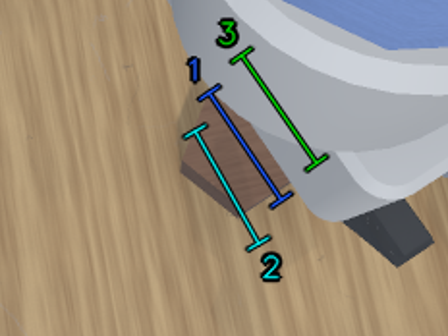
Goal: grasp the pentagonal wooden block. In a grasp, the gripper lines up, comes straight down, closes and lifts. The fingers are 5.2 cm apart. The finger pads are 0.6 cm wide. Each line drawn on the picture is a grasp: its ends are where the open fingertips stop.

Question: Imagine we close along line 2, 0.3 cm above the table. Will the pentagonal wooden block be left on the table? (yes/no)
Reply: yes
